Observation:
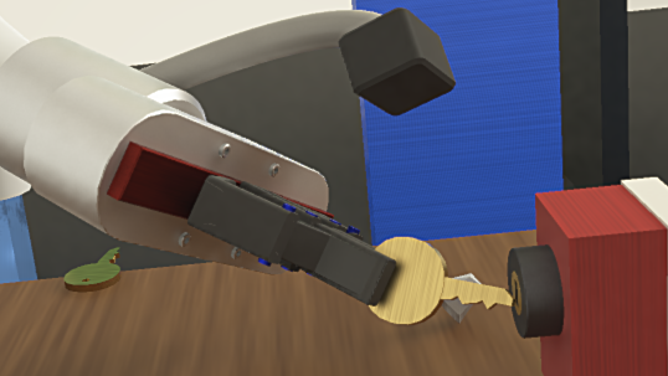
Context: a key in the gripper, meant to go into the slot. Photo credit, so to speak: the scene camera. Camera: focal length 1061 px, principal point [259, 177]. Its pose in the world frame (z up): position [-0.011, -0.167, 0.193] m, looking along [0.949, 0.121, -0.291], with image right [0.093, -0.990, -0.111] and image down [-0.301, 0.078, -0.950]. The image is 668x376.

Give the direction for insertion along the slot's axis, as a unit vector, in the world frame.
[0.08, -1.00, 0.00]

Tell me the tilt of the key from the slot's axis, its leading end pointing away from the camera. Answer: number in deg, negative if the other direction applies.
-29

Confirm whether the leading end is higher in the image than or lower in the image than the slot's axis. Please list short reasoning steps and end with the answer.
Leading end at [513, 302], slot at [516, 293]
Gap along the axis ≈ 1.1 mm
Pushed straight in, it lands at [517, 302]
Its miss has a component of 9.3 px down in the image
Scale that way ≈ 3.35 px/mm
Offset = 9.3 / 3.35 = 2.8 mm
Answer: Lower

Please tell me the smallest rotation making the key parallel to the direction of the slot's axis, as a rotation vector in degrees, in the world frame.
[-4, 0, 33]

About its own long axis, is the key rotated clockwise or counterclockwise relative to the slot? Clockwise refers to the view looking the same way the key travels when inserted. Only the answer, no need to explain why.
Counterclockwise

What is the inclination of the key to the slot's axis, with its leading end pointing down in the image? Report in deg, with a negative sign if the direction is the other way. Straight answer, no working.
+16

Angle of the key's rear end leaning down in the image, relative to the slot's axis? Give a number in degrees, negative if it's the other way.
-16

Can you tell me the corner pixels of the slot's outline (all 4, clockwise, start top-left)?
[514, 278], [517, 283], [518, 307], [515, 302]

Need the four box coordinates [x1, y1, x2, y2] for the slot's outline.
[514, 278, 518, 307]

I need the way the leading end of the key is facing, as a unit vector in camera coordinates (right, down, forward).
[0.83, 0.13, -0.54]

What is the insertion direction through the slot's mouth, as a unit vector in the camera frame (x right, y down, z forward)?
[0.99, -0.10, -0.05]

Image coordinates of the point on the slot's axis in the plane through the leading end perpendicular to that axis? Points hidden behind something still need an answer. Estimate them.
[512, 293]

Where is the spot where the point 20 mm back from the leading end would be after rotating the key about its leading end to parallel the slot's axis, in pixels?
[446, 309]
